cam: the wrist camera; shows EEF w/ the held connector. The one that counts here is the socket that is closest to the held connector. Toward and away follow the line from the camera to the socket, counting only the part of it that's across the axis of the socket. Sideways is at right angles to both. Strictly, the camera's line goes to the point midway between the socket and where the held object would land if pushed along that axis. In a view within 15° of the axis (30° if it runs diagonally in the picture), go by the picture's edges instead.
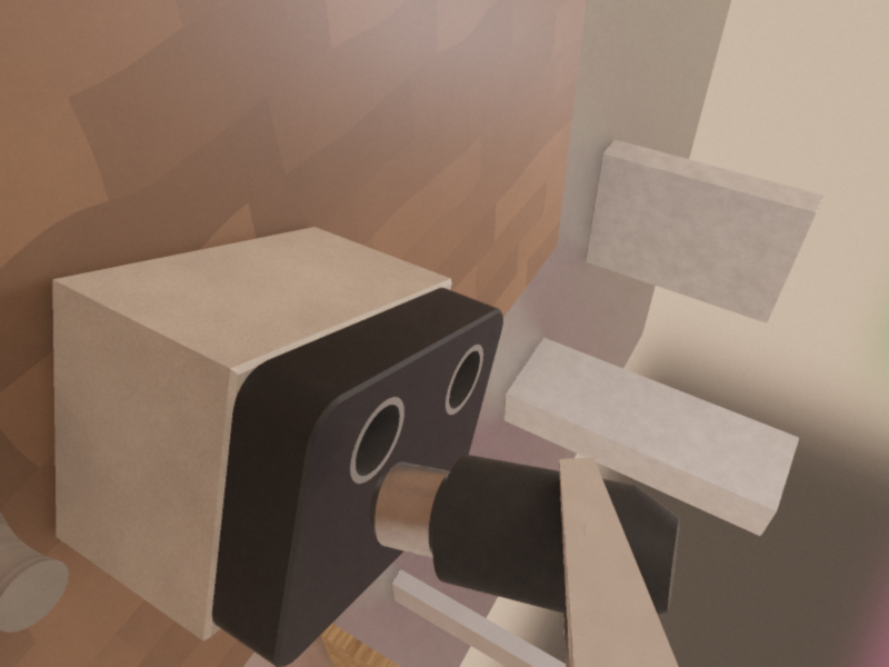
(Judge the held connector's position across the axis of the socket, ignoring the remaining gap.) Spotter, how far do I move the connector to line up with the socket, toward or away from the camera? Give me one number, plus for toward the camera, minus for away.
-7.0 mm

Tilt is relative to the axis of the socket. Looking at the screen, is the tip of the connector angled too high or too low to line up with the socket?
Too low

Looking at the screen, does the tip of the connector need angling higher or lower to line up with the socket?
Higher

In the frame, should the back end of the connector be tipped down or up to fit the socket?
down

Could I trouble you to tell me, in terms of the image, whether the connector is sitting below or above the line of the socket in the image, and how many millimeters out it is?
Below, 9.3 mm
